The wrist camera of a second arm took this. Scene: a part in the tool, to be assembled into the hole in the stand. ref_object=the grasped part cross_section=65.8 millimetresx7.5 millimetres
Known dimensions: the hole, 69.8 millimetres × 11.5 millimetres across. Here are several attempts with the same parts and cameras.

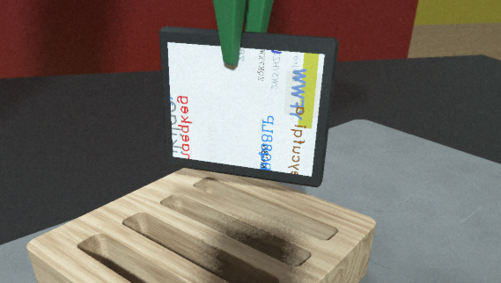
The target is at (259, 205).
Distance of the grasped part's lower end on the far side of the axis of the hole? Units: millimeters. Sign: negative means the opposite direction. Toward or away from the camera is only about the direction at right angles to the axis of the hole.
4.8
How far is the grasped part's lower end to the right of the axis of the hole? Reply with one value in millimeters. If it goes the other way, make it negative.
-7.6
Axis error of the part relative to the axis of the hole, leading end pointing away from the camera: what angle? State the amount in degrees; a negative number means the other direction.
-4
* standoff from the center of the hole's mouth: 11.8 mm

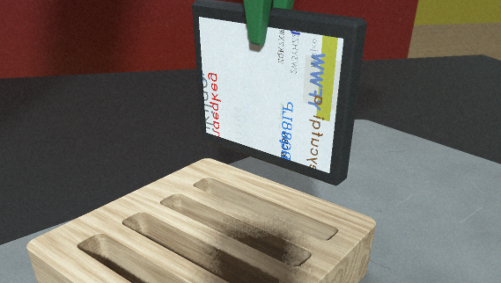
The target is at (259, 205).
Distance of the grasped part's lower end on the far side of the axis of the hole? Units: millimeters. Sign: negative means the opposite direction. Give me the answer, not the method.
0.6
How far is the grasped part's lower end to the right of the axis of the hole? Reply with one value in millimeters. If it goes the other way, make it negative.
2.6
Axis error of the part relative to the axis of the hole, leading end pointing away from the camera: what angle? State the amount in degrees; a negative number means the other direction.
2
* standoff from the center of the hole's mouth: 20.9 mm

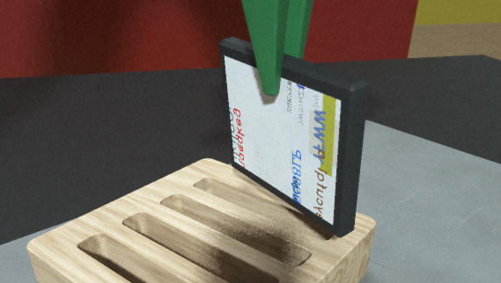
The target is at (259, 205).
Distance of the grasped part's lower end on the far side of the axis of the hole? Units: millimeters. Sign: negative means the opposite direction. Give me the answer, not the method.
-6.4
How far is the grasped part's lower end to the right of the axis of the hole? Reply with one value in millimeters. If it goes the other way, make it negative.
10.3
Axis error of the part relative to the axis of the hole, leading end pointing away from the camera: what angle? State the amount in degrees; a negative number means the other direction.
5
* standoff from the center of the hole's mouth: 8.3 mm

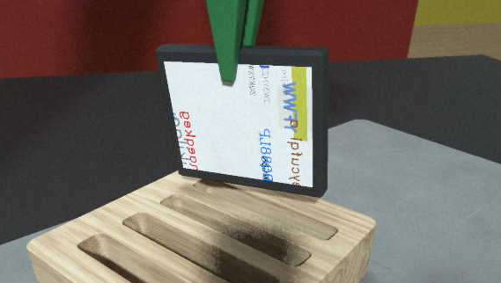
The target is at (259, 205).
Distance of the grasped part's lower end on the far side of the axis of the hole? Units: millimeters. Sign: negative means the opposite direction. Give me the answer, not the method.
4.0
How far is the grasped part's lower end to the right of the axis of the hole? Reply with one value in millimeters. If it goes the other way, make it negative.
-4.8
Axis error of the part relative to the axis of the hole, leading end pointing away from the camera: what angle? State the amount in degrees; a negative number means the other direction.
1
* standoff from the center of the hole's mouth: 8.0 mm

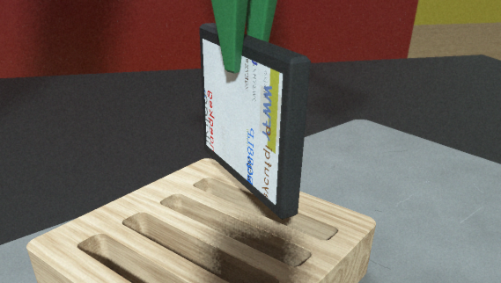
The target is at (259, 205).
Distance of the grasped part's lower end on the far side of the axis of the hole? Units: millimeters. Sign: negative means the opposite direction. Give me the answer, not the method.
-0.5
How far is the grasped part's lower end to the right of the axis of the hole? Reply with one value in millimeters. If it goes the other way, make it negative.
-6.3
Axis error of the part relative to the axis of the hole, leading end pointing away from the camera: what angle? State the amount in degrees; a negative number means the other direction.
0
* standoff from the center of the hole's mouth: 11.6 mm

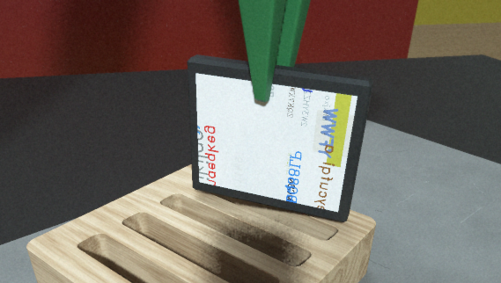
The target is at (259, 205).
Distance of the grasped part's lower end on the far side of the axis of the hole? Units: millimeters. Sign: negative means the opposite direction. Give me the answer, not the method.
-2.3
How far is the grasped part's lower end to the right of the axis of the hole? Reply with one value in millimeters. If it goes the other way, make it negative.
3.2
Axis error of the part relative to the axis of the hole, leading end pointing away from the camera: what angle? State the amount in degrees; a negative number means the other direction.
1
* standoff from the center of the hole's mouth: 2.7 mm

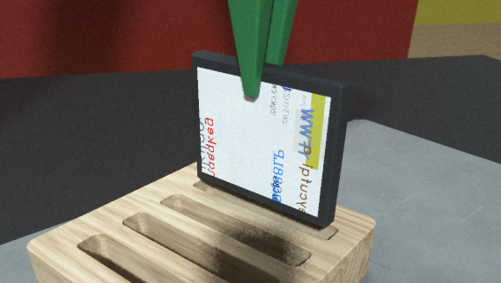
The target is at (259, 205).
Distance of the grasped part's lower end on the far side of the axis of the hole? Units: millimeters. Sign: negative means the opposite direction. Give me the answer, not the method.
0.0
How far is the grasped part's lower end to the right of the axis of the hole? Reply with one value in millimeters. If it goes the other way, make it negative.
0.0
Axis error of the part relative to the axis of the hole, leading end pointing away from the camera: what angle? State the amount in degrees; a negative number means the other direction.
0
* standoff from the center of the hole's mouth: 2.7 mm

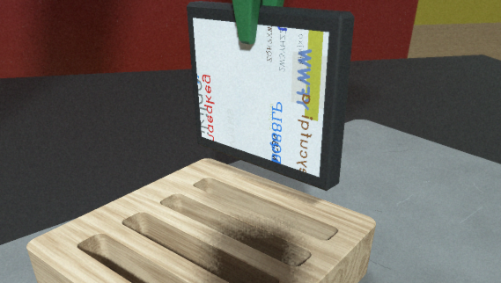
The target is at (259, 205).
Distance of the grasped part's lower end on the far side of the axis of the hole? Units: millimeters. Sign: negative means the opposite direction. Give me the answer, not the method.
-6.0
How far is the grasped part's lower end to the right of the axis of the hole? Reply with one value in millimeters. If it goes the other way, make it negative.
-0.1
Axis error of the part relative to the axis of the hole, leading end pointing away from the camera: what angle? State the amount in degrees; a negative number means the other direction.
-2
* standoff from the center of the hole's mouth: 21.9 mm
